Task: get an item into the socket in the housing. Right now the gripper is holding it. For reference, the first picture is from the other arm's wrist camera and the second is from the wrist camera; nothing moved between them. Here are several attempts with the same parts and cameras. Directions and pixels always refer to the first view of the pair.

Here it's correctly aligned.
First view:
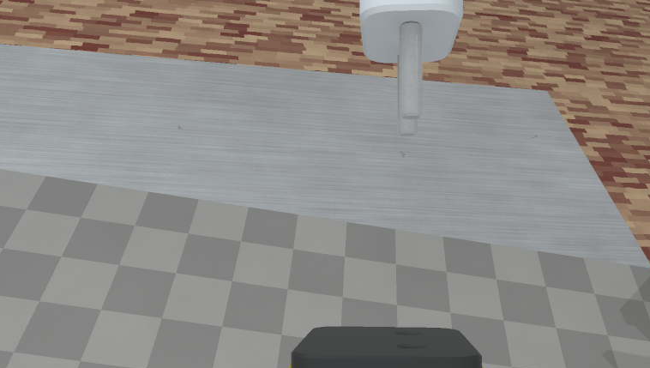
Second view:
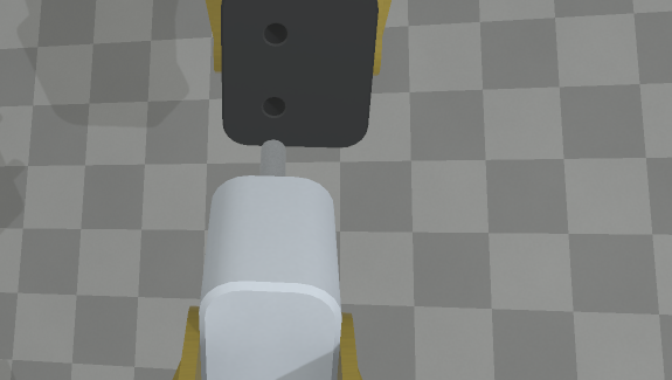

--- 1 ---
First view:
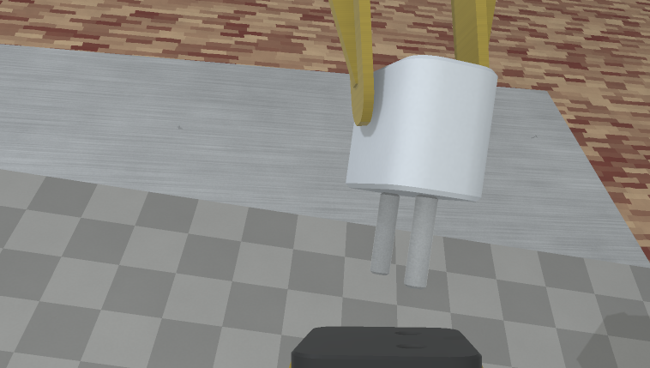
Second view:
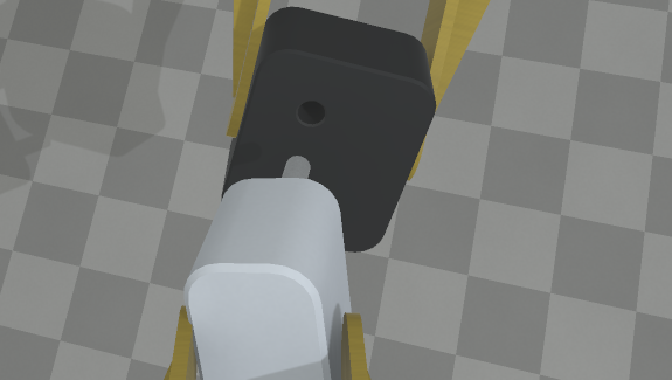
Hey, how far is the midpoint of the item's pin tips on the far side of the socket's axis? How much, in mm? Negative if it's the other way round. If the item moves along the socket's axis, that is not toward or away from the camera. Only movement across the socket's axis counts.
4

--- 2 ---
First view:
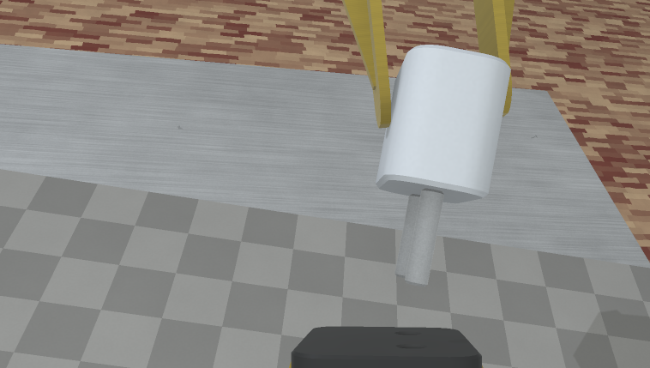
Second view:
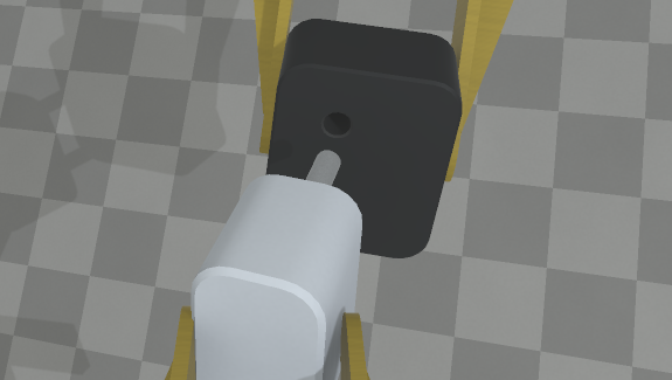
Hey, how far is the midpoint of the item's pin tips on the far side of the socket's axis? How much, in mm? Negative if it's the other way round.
0

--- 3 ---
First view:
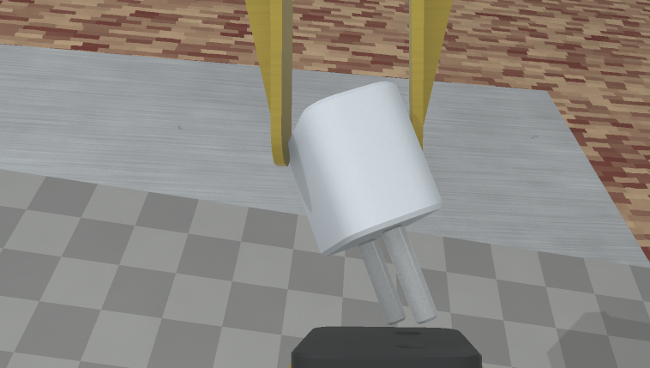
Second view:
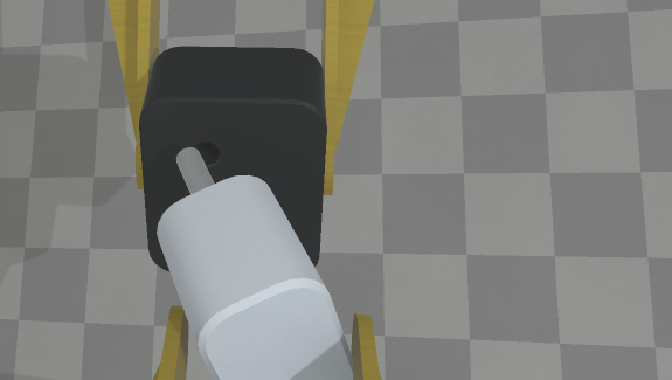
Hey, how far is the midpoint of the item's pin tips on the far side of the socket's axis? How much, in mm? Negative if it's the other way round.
-4

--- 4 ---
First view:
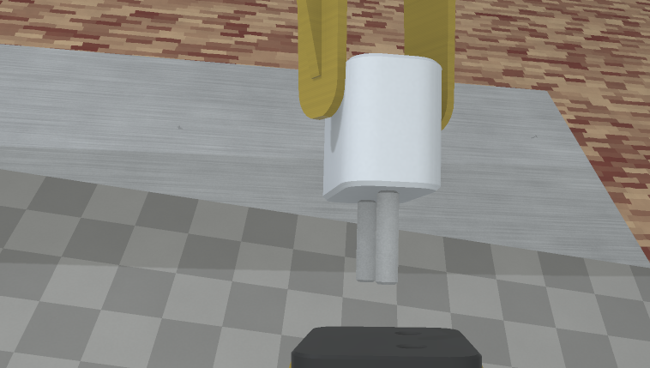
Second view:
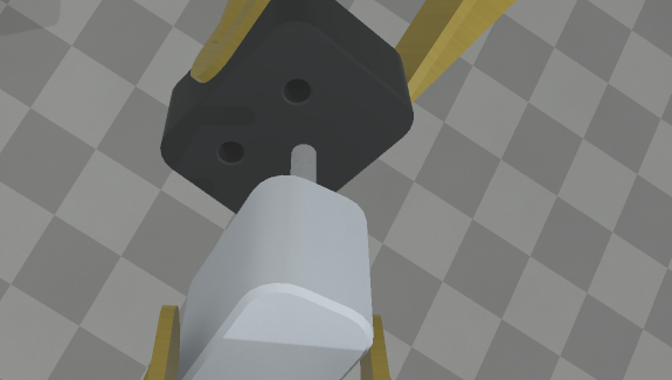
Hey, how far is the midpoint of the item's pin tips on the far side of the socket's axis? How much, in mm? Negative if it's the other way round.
3

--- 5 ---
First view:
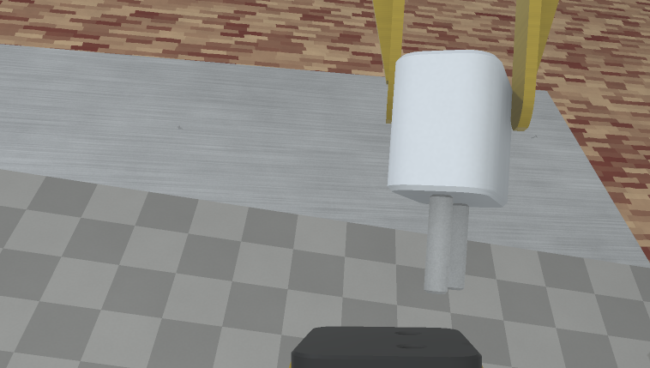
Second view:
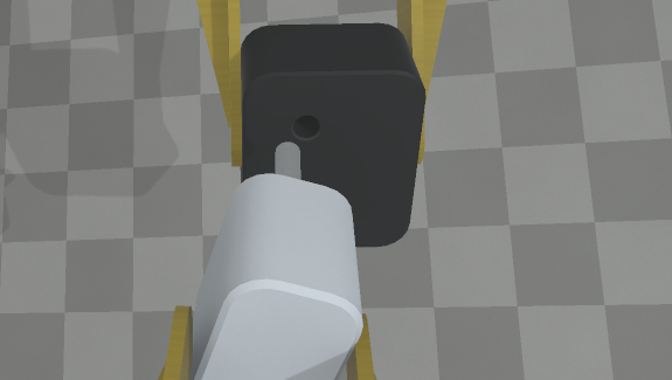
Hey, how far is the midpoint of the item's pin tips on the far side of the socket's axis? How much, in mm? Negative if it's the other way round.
-2
